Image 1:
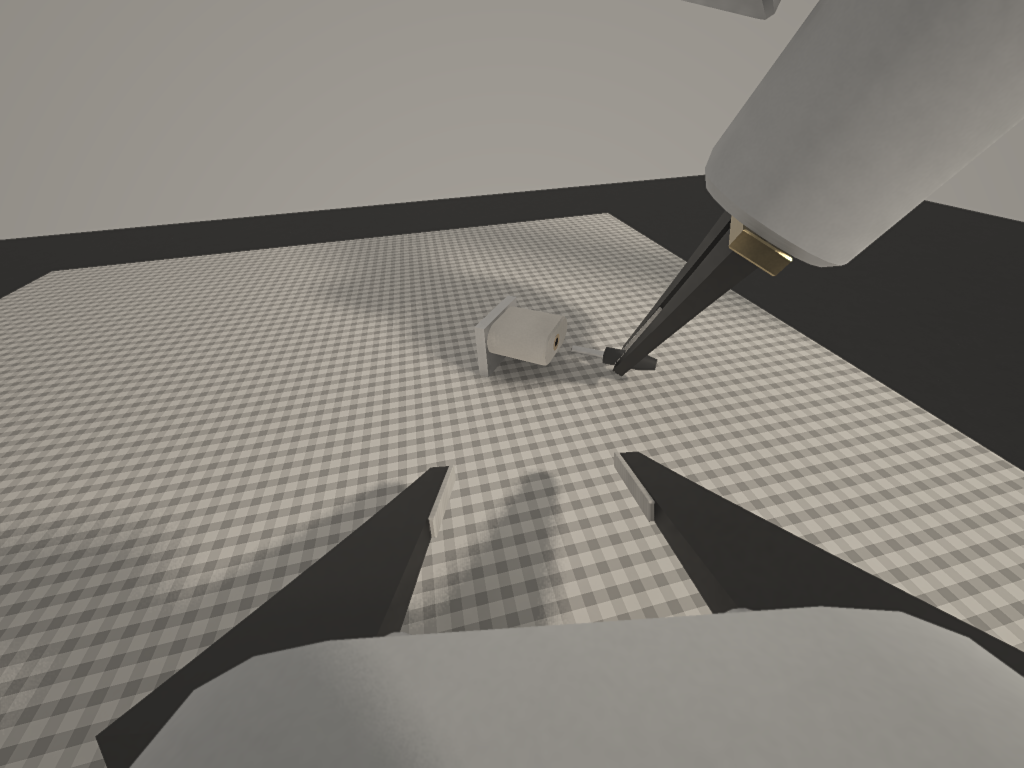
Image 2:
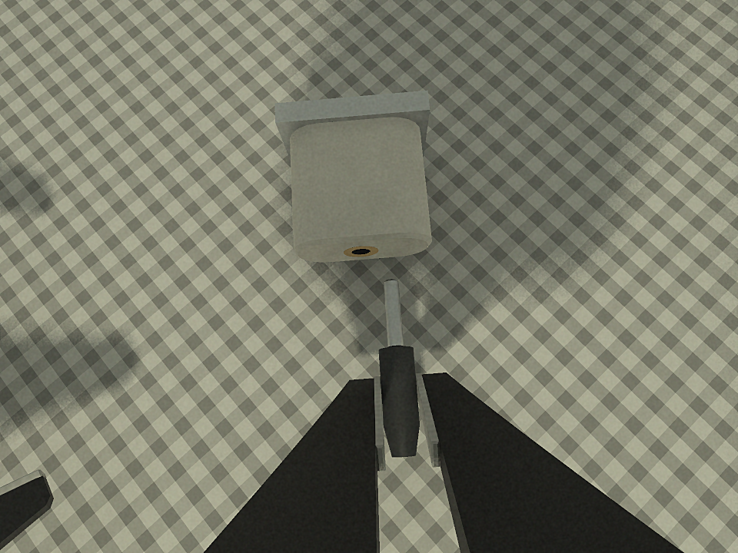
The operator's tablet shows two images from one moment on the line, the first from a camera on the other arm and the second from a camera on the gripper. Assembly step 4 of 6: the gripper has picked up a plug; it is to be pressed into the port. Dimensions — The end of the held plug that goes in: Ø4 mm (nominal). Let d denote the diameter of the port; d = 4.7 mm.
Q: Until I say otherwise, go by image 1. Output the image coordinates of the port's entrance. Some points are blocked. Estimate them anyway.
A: (556, 342)
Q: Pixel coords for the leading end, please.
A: (571, 348)
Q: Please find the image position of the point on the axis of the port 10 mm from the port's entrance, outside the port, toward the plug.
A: (575, 346)
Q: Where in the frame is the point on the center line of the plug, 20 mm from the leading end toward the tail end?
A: (608, 355)
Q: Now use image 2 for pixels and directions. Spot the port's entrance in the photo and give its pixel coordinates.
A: (361, 251)
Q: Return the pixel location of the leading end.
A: (390, 280)
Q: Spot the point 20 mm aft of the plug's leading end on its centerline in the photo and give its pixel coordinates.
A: (396, 357)
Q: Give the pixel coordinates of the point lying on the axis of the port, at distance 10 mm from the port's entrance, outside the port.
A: (363, 290)
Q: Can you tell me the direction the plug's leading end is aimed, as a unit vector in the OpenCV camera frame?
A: [-0.06, -0.96, 0.29]
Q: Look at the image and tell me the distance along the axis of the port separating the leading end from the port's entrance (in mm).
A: 6
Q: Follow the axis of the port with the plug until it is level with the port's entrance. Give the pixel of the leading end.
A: (388, 257)
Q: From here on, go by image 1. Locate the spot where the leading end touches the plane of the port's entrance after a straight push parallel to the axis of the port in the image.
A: (560, 346)
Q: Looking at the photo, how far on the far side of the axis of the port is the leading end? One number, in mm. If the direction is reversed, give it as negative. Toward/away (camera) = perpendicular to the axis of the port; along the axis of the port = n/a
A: 10
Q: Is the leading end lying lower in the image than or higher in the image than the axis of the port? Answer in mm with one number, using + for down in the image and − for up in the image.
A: 2
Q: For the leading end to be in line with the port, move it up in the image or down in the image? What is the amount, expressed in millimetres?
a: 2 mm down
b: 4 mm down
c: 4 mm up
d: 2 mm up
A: d
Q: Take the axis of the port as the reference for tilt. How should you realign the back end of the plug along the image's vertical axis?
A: Tilt it down
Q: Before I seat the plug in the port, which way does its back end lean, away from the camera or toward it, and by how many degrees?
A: Toward the camera, by 2 degrees.
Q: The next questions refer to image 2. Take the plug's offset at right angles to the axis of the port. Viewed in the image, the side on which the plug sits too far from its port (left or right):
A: Right
